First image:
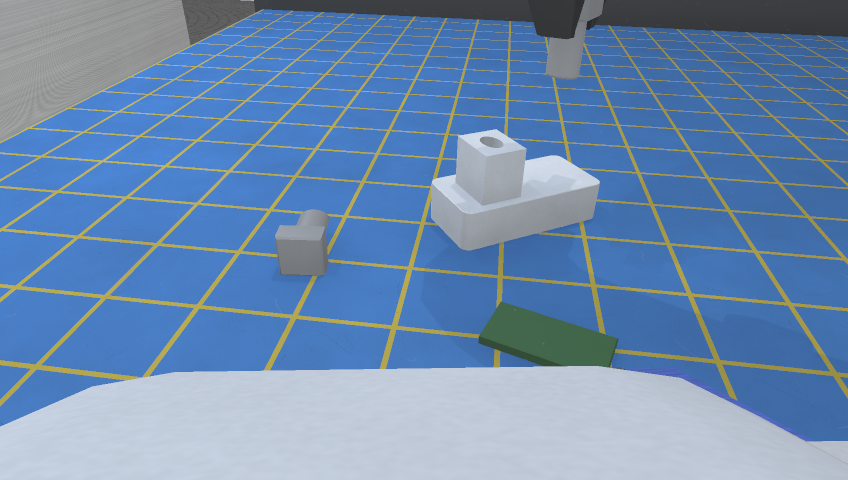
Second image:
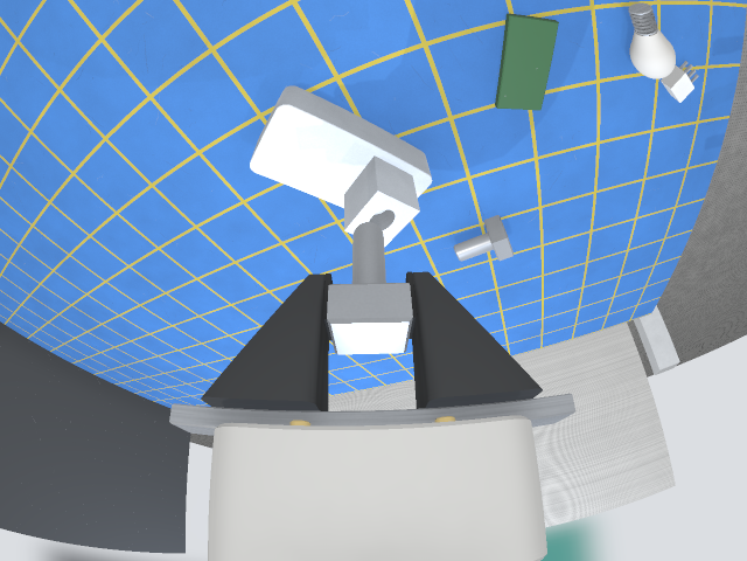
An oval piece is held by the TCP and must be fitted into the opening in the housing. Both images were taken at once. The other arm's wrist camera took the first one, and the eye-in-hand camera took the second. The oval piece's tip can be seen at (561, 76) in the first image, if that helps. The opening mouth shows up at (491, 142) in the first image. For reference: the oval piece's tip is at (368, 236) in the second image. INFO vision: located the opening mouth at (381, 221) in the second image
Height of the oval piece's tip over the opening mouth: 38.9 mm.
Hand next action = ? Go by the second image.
Roll the oval piece 33.3° clockwise, as seen from its tail end. Move the oval piece 6.0 mm right and 31.3 mm farther from the camera. Then guide it straight in.
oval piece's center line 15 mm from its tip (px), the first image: (566, 45)
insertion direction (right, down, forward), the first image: [-0.02, 0.84, 0.54]
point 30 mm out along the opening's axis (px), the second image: (386, 268)
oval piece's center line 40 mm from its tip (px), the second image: (370, 338)
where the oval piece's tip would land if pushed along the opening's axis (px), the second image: (364, 171)
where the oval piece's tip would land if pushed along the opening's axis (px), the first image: (550, 149)
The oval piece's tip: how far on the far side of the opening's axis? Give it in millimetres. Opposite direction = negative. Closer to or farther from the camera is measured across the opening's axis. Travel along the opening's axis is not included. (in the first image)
-3.2
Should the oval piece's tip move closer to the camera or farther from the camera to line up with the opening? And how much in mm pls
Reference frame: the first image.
farther, 3.2 mm
